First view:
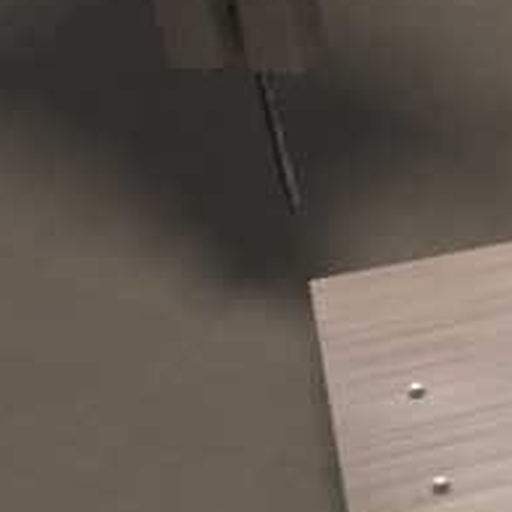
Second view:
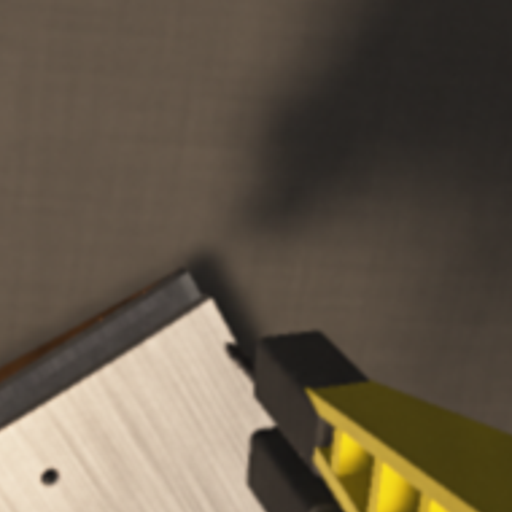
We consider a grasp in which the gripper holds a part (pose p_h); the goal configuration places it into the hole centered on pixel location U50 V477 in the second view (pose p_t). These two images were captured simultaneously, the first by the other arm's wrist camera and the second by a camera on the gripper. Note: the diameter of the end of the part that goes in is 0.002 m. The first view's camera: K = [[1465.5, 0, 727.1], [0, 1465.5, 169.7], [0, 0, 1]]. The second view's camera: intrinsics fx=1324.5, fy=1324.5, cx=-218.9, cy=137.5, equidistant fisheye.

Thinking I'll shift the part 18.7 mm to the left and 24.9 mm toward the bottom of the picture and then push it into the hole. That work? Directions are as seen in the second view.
No. Swing the part's back end 3° toward the bottom of the picture, pivoting on its tip. Then make that move, and slide it straight in.
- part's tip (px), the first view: [297, 216]
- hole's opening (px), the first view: [416, 391]
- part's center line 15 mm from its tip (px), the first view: [273, 117]
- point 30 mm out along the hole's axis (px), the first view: [383, 182]
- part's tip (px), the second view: [225, 342]
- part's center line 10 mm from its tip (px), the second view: [252, 371]
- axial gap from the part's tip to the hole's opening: 11.9 mm
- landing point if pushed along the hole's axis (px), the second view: [197, 308]
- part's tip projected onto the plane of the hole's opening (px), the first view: [311, 289]
